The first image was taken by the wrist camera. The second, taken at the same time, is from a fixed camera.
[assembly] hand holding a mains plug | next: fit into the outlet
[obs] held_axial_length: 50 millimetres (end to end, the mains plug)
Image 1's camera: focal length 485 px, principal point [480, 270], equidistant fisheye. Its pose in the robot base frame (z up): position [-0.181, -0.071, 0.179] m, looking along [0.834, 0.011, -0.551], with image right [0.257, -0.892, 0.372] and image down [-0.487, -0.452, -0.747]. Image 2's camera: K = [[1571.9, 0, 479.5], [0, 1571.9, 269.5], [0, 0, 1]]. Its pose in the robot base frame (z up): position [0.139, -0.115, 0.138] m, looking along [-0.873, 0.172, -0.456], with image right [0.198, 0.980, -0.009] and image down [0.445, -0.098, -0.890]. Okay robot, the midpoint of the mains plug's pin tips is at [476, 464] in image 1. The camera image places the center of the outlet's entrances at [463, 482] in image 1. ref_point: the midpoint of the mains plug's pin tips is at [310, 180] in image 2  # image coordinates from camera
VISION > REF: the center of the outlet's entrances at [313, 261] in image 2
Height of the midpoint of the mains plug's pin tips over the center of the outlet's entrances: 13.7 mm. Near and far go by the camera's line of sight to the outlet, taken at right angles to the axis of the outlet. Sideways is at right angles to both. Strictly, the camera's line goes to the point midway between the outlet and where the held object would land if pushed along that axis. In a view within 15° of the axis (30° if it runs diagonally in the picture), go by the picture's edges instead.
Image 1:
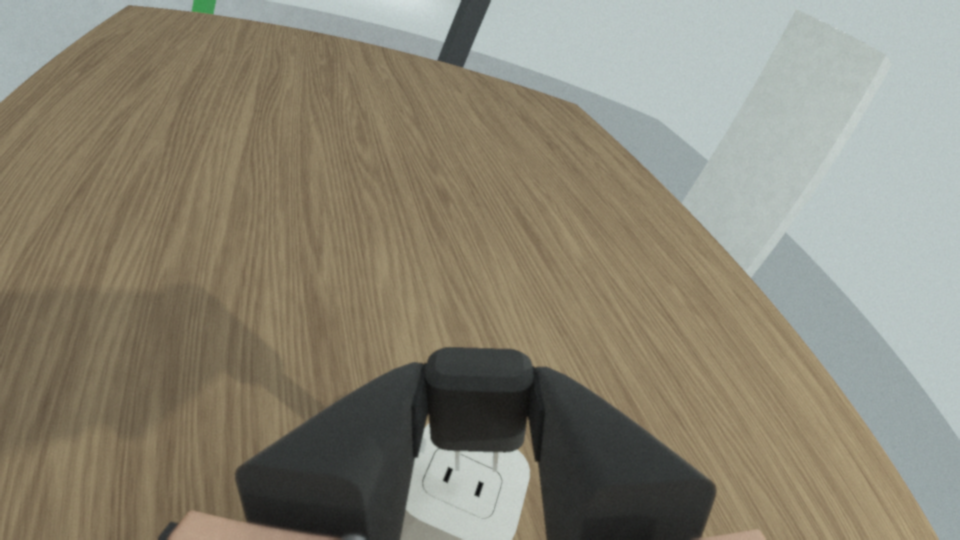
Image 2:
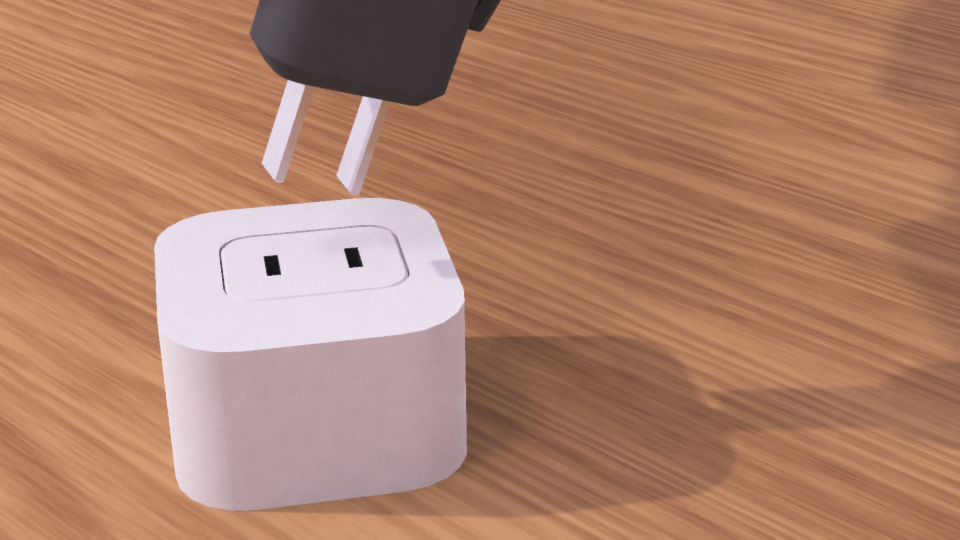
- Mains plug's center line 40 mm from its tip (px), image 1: [478, 386]
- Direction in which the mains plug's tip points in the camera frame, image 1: [-0.02, 0.84, 0.54]
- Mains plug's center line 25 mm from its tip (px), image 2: [360, 28]
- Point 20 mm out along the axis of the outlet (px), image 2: [305, 142]
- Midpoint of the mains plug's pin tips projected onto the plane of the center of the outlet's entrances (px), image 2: [315, 260]
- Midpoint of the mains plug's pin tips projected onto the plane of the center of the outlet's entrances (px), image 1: [462, 481]
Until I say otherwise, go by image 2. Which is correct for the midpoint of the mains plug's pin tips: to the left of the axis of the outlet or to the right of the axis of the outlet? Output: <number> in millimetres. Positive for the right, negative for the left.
0.3
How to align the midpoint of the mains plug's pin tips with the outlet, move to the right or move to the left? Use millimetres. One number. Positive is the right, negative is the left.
-0.3
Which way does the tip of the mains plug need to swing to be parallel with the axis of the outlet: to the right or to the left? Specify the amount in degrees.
Right, 21°
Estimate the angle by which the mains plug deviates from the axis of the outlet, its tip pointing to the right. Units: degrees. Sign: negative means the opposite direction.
-21
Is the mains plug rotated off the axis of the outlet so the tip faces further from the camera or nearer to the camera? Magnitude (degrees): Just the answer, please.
Nearer, 3°
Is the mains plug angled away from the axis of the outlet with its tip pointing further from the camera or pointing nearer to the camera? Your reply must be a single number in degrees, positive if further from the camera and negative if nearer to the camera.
-3
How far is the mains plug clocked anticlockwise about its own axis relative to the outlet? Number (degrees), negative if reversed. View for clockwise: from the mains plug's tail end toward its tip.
14
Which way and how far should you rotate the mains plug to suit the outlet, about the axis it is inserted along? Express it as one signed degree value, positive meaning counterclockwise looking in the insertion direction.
-14°
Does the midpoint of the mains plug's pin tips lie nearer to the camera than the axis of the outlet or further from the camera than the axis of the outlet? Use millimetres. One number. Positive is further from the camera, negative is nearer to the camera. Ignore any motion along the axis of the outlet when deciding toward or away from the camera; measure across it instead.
0.1
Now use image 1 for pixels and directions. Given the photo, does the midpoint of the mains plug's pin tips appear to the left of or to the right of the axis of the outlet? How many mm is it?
Left, 0.3 mm
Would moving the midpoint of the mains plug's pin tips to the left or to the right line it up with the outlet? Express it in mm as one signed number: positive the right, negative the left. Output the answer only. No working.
0.3
